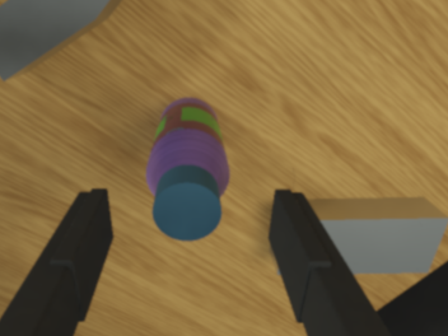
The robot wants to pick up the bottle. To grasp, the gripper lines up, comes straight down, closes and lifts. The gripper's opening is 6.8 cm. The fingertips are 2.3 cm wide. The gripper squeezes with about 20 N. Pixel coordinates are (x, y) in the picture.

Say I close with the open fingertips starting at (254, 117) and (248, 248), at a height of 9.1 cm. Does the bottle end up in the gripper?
No.
